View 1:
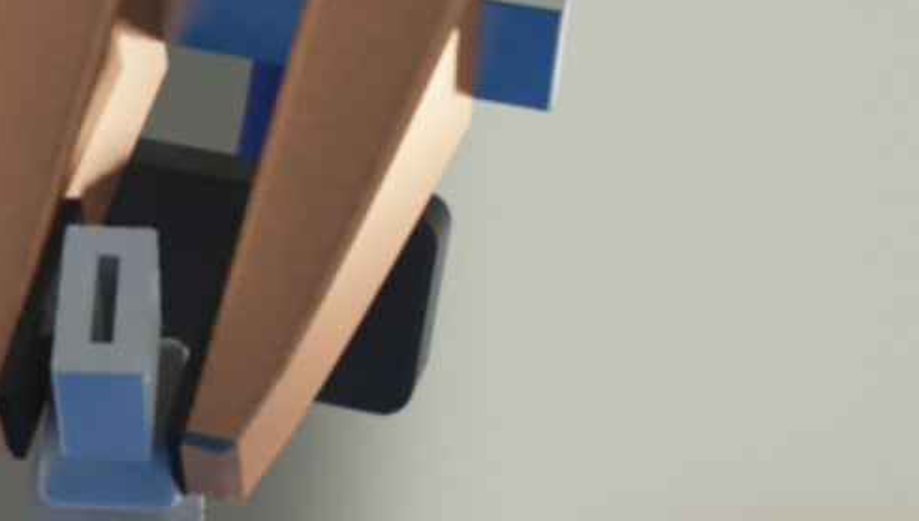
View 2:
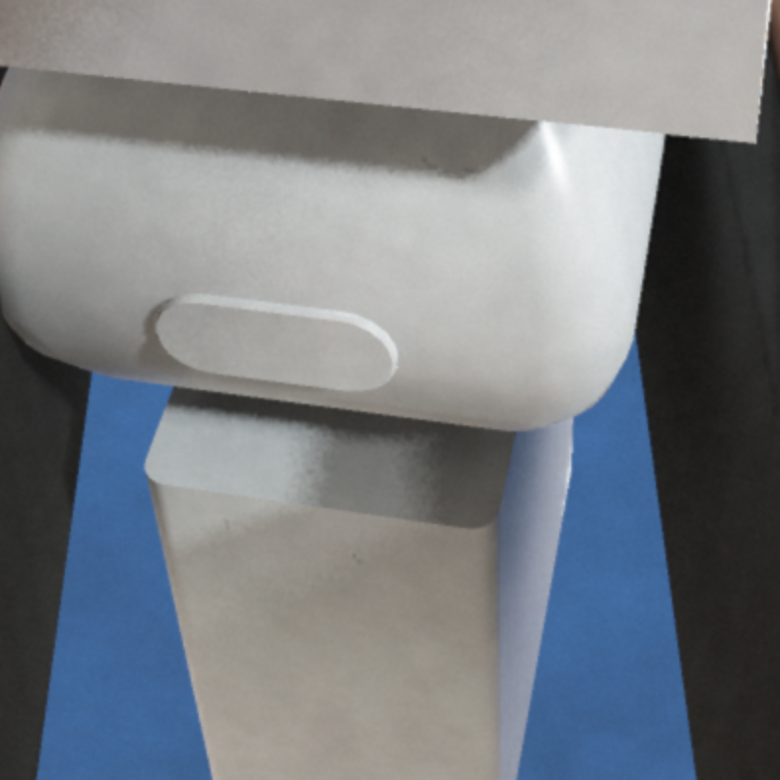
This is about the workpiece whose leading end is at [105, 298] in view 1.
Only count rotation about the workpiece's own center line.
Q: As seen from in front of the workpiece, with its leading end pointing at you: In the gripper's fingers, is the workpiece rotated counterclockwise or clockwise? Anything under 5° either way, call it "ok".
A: Counterclockwise
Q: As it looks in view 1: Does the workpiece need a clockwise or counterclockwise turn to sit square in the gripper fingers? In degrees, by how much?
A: 12° clockwise
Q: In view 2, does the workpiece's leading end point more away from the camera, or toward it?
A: Away
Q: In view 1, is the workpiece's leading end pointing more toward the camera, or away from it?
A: Toward
